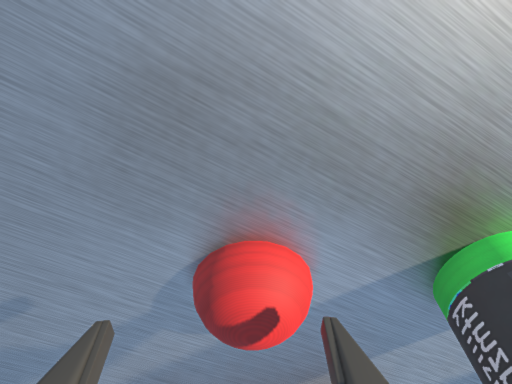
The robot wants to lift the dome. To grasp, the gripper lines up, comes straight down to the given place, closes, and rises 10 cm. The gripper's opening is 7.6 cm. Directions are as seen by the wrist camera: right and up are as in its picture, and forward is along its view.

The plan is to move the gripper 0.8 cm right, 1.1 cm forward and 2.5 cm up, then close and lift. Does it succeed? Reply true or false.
false

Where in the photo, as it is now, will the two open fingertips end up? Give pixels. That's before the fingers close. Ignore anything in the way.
(145, 251) and (336, 249)

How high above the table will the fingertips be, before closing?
1.5 cm

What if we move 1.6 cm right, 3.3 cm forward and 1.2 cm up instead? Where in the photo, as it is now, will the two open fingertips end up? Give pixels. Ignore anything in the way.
(177, 271) and (341, 270)

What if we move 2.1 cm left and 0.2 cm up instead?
(55, 321) and (264, 318)
